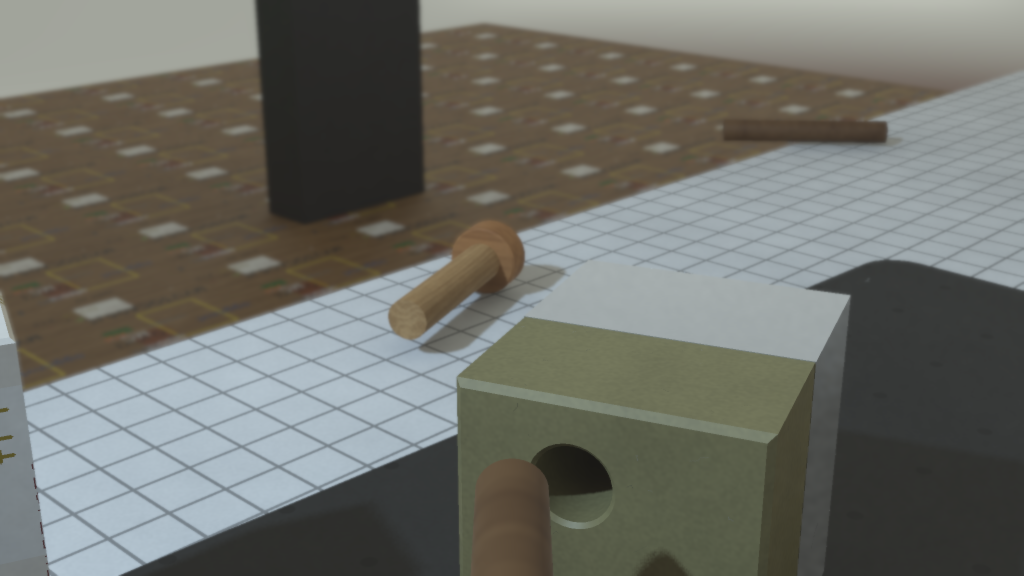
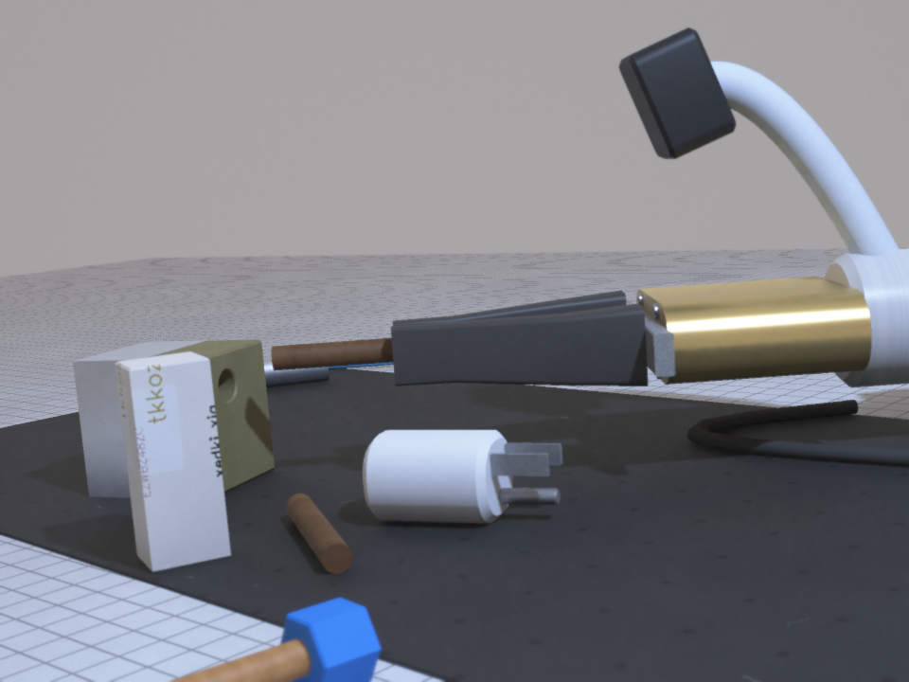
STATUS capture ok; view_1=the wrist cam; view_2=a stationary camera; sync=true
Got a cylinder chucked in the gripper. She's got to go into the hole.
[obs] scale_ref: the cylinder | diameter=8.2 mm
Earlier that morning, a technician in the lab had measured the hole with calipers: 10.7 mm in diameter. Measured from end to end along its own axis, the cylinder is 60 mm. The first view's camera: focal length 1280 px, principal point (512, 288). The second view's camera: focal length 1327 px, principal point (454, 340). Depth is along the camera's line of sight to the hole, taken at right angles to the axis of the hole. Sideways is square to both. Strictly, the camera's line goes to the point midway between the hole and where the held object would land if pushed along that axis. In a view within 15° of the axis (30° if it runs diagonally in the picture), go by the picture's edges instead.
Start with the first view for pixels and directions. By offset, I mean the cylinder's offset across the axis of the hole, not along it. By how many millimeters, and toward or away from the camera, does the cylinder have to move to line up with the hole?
7.6 mm away from the camera.
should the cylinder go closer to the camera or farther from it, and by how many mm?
farther from the camera, 7.6 mm
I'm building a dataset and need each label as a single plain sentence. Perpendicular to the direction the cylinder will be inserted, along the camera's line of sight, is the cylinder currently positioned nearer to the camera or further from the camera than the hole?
It is positioned nearer to the camera.
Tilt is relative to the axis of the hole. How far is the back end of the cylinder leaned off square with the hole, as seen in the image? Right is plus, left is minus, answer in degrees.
20°
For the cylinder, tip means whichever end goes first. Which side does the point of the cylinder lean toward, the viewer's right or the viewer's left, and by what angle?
The viewer's left, 20°
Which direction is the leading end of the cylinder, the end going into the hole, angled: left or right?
left
